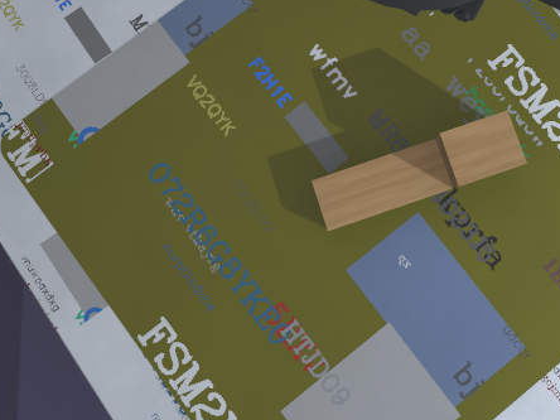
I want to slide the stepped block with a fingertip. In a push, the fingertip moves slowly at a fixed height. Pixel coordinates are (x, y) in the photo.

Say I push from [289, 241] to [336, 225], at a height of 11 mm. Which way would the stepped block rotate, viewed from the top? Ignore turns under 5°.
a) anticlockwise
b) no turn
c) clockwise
b
